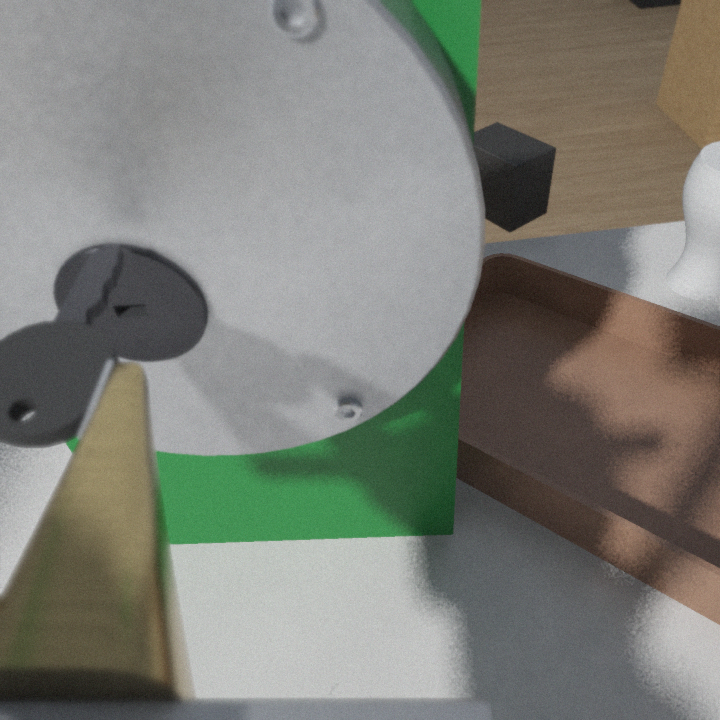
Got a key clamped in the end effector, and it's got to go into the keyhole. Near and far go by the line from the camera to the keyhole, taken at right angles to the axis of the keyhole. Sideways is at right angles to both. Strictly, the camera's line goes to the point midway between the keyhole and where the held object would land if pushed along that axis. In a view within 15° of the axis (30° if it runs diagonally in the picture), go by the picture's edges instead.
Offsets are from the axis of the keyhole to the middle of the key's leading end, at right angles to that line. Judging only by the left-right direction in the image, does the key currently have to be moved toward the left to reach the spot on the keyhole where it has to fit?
No

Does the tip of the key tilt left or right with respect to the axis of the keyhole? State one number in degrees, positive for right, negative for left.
+2

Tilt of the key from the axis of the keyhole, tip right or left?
right

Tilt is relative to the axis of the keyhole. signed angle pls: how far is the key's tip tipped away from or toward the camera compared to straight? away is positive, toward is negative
-13°

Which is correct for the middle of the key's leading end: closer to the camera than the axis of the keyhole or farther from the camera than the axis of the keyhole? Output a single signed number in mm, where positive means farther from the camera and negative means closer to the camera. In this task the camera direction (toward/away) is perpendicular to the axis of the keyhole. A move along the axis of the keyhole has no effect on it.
-16.1

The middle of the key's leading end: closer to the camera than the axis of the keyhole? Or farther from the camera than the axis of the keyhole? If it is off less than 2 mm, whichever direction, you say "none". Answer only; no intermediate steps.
closer

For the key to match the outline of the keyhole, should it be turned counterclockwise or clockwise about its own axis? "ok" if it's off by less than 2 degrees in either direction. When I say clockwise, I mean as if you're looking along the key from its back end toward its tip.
counterclockwise

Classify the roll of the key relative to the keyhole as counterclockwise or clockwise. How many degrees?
4 degrees clockwise
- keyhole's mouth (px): (131, 310)
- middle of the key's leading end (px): (116, 248)
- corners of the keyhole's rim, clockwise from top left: (112, 305), (144, 304), (149, 315), (117, 317)
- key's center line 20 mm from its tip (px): (70, 336)
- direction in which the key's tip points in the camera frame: [0.15, -0.80, 0.58]
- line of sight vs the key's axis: 53 degrees
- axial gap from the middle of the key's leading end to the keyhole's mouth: 3.2 mm
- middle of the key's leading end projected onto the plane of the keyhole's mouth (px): (121, 238)
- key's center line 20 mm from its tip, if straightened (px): (81, 323)
